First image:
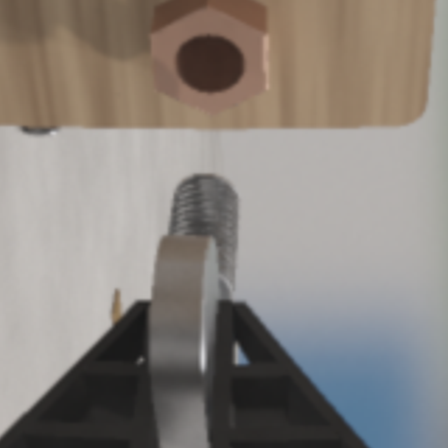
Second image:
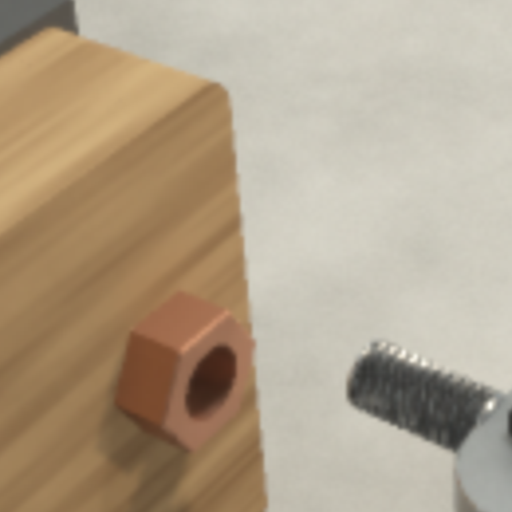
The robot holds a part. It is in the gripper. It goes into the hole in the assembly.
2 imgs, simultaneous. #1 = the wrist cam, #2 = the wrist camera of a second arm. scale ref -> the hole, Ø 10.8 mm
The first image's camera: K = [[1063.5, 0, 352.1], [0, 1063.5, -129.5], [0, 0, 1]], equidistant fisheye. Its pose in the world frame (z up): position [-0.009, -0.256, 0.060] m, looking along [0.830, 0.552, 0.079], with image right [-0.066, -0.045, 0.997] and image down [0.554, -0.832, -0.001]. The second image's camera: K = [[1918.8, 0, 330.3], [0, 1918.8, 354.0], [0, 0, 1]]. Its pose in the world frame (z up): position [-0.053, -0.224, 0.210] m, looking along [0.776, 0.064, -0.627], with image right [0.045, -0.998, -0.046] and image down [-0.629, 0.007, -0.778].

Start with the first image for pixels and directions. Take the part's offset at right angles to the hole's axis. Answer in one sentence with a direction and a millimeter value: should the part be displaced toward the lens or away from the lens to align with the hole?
It should be displaced 12.8 mm toward the lens.

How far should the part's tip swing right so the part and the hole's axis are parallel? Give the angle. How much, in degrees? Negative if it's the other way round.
-2

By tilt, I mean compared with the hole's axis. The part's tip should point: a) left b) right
a
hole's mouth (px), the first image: [209, 64]
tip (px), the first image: [206, 196]
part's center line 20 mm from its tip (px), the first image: [196, 295]
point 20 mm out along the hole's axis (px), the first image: [203, 146]
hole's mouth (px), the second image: [211, 383]
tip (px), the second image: [365, 372]
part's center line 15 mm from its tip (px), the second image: [462, 415]
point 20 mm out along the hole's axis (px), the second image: [336, 437]
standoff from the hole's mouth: 15.7 mm
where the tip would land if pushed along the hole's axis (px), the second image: [270, 333]
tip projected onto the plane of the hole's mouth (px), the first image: [210, 131]
